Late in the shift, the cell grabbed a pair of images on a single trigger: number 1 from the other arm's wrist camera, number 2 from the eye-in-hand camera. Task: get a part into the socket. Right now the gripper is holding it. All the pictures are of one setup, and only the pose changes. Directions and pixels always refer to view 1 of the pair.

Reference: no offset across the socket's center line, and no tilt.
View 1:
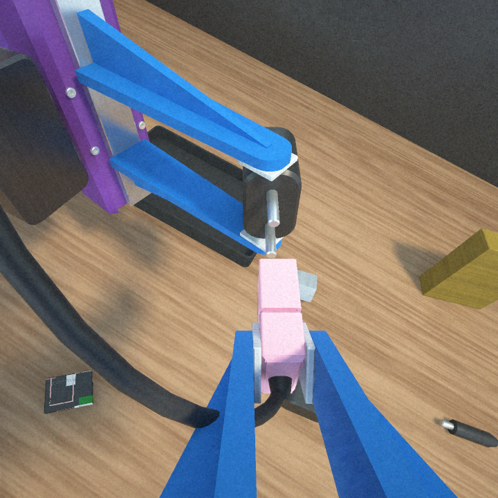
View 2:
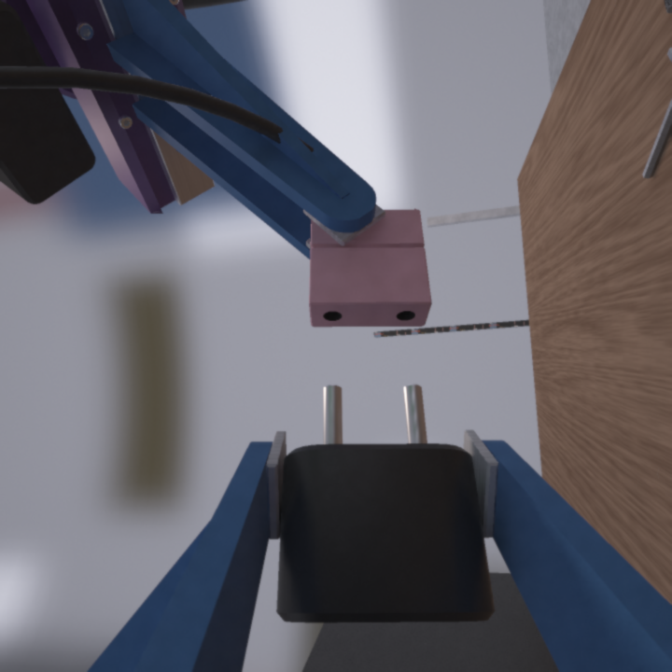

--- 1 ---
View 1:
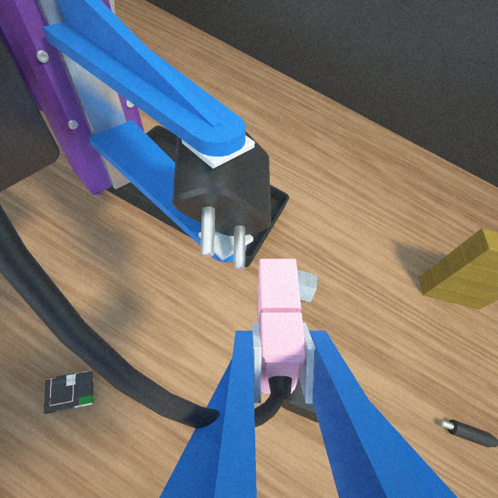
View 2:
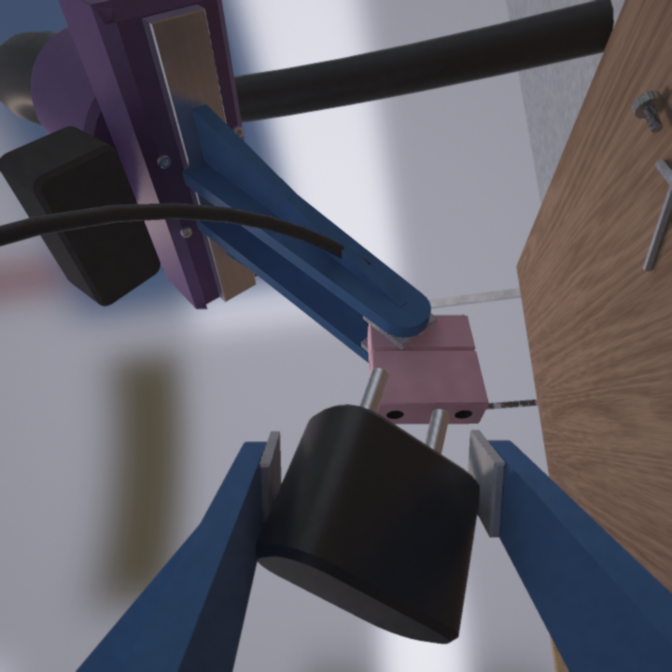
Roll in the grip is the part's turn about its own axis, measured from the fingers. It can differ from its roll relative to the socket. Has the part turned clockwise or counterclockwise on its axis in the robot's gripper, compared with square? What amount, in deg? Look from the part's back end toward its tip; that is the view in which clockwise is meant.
clockwise, 31.4°

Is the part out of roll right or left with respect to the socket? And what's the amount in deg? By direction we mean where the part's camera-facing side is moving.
left, 31.3°

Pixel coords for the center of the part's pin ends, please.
(224, 262)

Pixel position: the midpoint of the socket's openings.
(274, 284)

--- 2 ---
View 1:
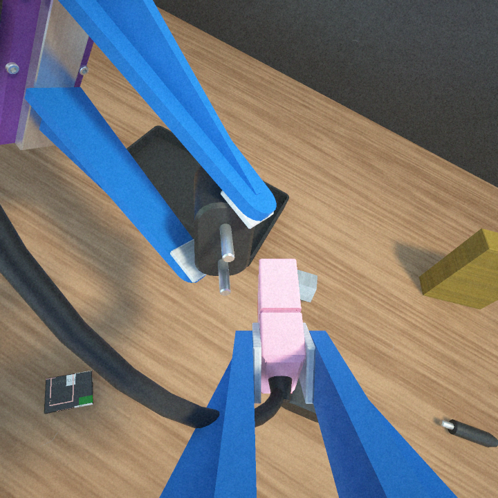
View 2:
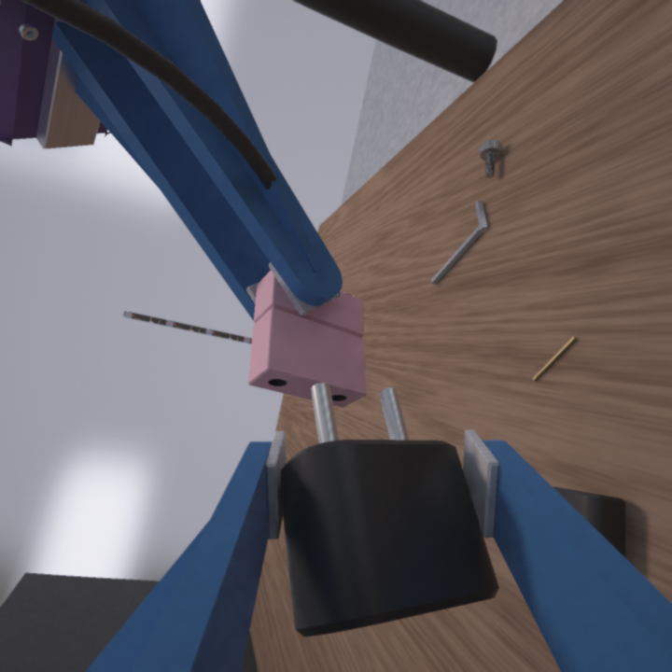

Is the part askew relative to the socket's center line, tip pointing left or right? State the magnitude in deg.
right, 6.6°

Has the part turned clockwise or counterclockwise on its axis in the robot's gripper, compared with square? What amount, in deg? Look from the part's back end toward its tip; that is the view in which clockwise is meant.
clockwise, 28.1°

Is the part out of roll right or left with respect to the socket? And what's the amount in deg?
right, 6.4°

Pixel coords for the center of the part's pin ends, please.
(226, 276)

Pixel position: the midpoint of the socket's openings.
(274, 284)

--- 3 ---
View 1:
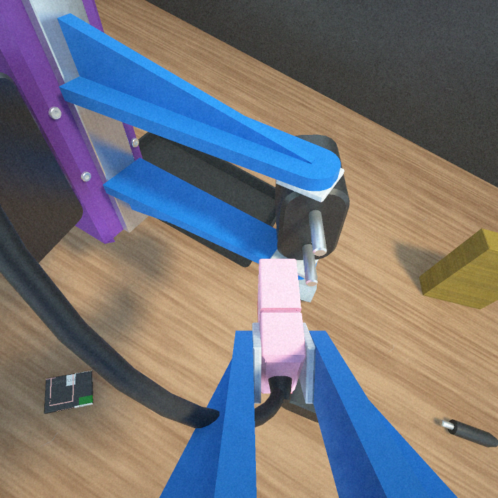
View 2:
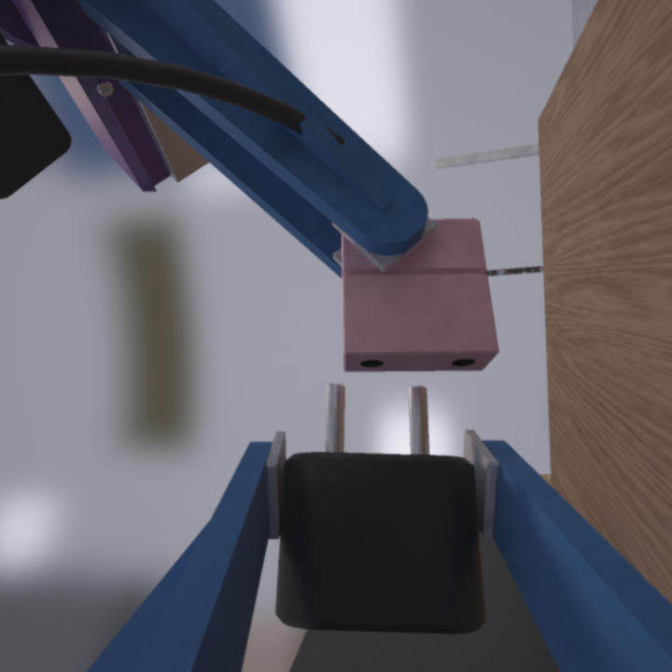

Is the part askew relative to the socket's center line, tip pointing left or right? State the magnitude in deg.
left, 1.0°

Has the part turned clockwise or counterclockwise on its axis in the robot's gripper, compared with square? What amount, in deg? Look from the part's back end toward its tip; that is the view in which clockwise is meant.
0.0°

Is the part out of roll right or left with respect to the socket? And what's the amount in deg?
left, 0.6°

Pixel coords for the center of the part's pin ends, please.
(315, 269)

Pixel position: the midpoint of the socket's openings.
(274, 284)

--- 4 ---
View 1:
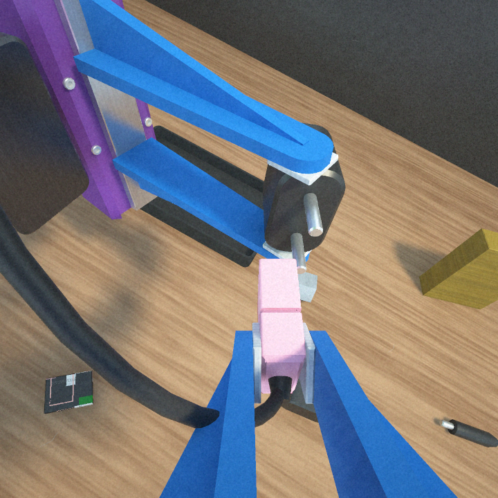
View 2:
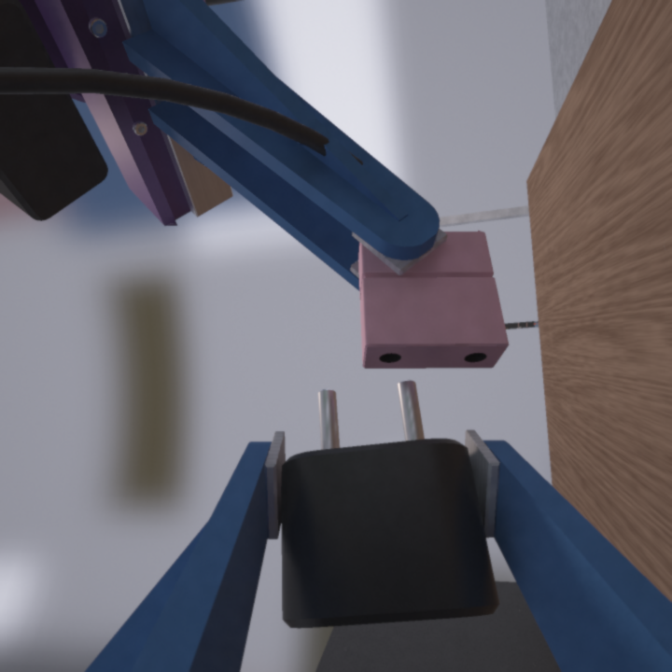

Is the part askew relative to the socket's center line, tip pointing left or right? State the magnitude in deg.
right, 0.4°

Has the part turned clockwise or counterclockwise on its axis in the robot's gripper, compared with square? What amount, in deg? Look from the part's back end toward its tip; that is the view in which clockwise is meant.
counterclockwise, 8.0°

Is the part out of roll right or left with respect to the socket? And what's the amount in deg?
right, 8.0°

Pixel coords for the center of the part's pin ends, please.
(307, 253)

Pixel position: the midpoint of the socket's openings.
(274, 284)
